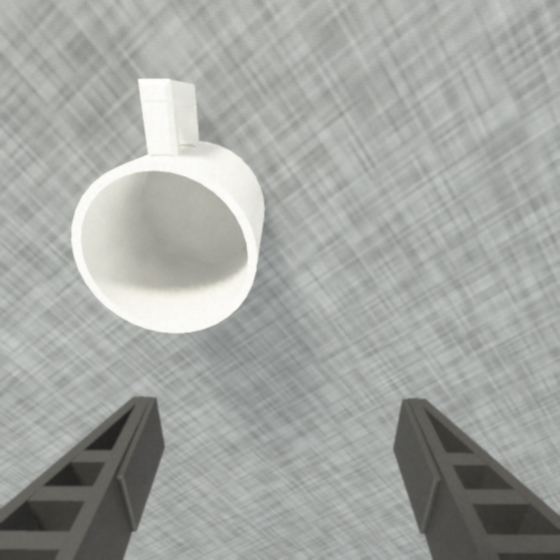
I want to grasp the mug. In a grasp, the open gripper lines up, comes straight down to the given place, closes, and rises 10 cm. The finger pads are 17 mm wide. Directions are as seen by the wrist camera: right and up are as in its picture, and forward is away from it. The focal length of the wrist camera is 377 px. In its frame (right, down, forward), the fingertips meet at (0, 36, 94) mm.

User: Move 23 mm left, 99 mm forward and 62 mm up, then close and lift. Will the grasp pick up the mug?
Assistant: Yes.

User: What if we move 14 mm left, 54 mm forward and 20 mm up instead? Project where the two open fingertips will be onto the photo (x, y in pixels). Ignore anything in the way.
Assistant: (168, 320) and (318, 321)

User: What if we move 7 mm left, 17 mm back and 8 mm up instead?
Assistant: (101, 414) and (390, 416)

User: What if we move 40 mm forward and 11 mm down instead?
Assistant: (197, 409) and (361, 411)
